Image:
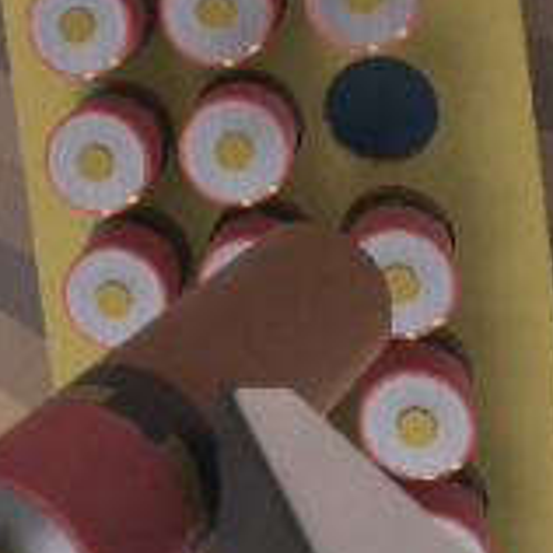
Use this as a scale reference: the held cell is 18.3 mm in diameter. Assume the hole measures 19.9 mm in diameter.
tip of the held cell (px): (316, 297)
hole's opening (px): (380, 111)
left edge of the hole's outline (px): (322, 108)
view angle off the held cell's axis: 30°
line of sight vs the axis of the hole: 10°
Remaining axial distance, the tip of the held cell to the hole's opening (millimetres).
Unclear when looking along the axis: about 80 to 106 mm. A look from the side would settle it.
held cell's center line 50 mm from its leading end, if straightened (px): (289, 489)
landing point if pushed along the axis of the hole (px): (338, 140)
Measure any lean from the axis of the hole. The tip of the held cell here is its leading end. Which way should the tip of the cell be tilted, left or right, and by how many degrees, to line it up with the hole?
Left, 19 degrees
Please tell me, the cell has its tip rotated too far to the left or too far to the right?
Too far to the right.
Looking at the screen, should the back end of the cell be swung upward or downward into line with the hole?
upward
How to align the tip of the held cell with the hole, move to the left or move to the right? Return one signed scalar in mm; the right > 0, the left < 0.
+7
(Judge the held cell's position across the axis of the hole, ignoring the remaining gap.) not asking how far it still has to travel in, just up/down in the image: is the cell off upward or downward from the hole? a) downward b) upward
a
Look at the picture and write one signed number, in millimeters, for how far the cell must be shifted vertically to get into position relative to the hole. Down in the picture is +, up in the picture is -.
-6 mm
